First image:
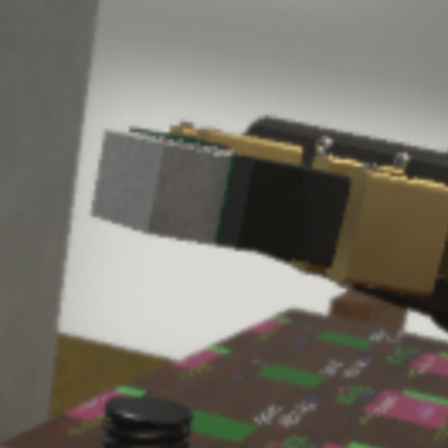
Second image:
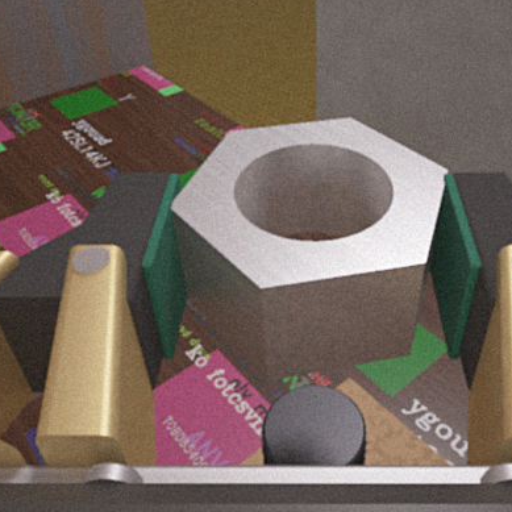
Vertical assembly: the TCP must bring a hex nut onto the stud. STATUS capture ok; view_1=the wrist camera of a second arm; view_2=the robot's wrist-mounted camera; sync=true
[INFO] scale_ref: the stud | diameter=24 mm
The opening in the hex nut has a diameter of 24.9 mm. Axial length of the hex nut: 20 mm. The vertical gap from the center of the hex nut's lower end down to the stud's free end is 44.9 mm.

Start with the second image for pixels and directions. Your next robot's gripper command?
Tilt the hex nut's back end 3 degrees away from the camera, pivoting on its bottom. Then slide it straight on.
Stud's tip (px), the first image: (150, 406)
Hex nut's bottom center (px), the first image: (178, 231)
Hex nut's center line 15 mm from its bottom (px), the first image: (190, 169)
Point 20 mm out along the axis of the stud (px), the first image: (161, 330)
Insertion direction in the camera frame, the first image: [-0.15, 0.93, 0.35]
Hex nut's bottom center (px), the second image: (313, 279)
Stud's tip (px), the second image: (314, 426)
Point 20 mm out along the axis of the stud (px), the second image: (313, 368)
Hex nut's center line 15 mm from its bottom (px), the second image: (313, 214)
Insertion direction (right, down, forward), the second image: [0.01, 0.82, 0.58]
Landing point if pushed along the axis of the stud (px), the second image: (314, 428)
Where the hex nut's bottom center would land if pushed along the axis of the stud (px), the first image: (151, 406)
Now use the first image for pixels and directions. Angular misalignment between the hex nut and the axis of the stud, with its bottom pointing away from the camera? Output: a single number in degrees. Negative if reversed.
-2
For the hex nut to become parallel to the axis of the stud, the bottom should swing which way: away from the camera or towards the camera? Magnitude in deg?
2 degrees away
